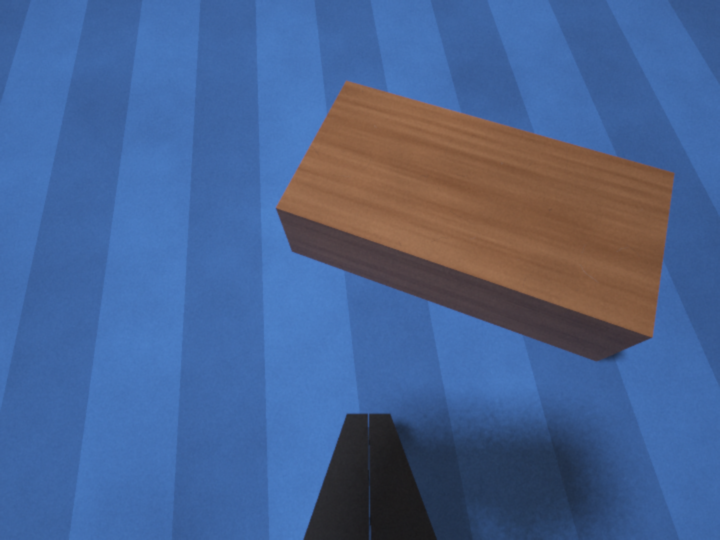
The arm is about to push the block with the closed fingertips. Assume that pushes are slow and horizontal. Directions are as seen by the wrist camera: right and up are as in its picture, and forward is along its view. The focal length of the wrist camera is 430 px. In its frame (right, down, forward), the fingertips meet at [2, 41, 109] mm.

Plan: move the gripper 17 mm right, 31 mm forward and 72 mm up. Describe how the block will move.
It slides, and turns clockwise by about 30° (seen from above).

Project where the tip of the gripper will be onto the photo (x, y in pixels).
[417, 175]

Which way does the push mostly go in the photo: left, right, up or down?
up

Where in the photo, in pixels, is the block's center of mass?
[466, 215]
